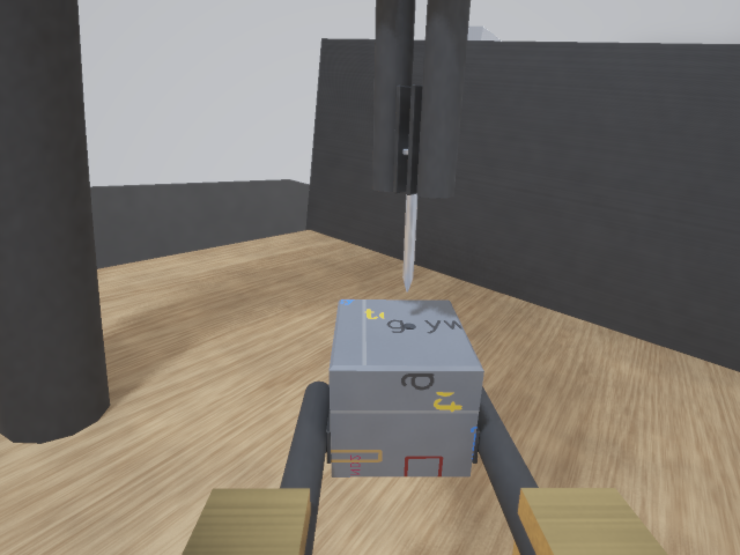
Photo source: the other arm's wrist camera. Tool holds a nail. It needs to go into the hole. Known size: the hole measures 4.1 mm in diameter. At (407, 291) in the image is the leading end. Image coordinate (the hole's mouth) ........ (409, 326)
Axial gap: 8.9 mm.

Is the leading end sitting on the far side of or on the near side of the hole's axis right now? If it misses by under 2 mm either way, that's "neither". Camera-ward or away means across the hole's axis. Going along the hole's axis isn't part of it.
far side
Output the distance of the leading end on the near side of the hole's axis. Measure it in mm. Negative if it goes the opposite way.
-4.8
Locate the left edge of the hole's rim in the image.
(402, 325)
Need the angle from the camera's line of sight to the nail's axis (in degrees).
67°
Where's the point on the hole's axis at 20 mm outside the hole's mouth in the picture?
(412, 261)
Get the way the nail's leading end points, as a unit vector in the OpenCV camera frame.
[-0.01, 0.94, 0.35]
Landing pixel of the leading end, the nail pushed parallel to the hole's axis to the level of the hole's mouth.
(405, 318)
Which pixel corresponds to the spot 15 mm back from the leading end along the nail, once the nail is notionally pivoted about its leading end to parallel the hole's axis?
(409, 243)
